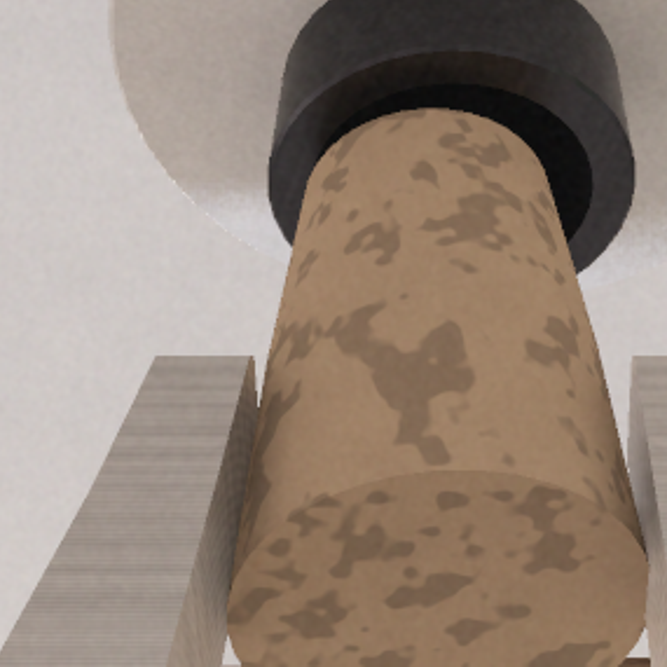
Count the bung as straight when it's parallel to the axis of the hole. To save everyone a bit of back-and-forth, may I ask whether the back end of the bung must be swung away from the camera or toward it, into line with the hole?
Away
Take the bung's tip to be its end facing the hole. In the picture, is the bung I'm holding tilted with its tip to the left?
Yes
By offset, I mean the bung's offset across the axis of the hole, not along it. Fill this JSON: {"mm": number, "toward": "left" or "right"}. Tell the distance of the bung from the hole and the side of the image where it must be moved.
{"mm": 2.3, "toward": "right"}
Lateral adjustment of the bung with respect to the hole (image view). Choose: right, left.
Right
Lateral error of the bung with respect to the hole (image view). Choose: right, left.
Left
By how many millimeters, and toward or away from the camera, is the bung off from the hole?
1.7 mm toward the camera.
